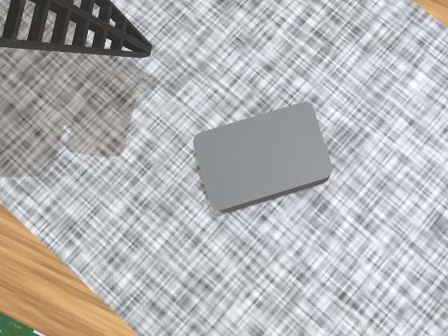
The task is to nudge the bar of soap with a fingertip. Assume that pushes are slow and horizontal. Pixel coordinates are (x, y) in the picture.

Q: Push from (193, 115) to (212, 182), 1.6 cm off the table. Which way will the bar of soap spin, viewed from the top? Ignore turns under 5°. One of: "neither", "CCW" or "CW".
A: CCW
